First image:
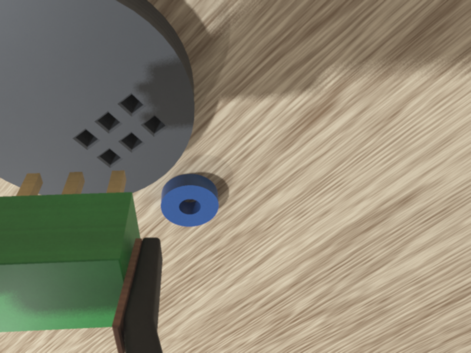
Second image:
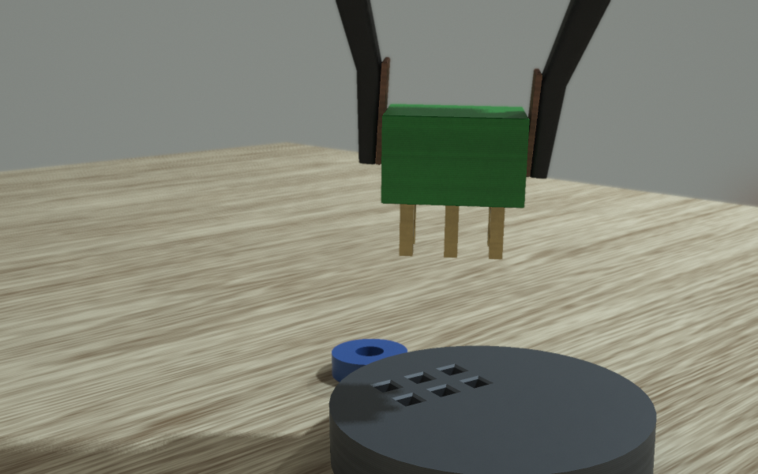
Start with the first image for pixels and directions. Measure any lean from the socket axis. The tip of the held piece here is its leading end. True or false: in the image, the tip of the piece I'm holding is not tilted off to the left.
True
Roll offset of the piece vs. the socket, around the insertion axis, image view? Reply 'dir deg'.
cw 37
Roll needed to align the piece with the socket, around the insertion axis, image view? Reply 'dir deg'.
ccw 37
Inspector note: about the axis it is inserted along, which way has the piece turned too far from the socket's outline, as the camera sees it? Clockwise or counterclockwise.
clockwise
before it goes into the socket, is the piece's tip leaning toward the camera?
no
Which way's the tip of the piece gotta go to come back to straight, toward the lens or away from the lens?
Toward
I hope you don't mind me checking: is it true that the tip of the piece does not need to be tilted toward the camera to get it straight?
No
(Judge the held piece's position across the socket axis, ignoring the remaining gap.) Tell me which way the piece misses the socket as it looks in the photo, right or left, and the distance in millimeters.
Left, 8.1 millimeters
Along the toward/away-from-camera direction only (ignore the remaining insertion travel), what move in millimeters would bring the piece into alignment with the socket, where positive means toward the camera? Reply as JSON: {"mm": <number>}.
{"mm": -6.4}
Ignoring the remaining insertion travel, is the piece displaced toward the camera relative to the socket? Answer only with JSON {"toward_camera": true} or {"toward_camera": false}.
{"toward_camera": true}
